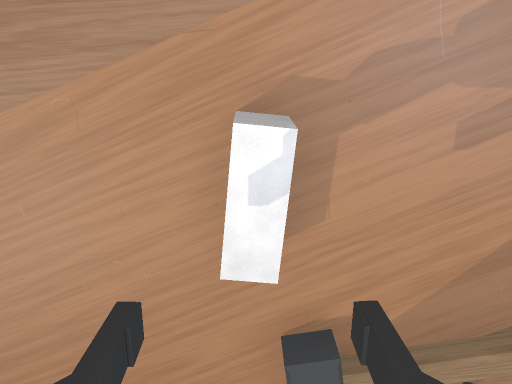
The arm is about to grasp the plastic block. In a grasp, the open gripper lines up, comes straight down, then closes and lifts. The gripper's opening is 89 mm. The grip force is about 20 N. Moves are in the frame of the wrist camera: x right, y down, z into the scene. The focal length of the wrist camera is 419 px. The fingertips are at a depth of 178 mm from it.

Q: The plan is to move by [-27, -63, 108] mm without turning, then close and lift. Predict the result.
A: A finger hits the plastic block on the way in.
